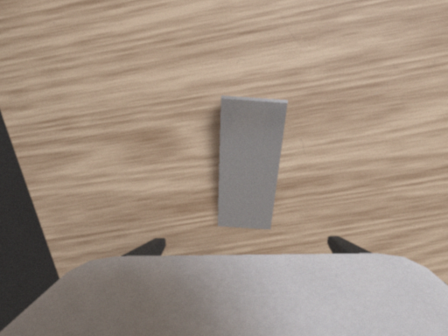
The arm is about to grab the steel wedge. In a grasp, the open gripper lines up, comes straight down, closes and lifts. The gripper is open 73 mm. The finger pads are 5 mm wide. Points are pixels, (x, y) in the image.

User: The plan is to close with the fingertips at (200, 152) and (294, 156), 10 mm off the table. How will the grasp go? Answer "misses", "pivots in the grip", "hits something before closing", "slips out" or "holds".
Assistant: holds
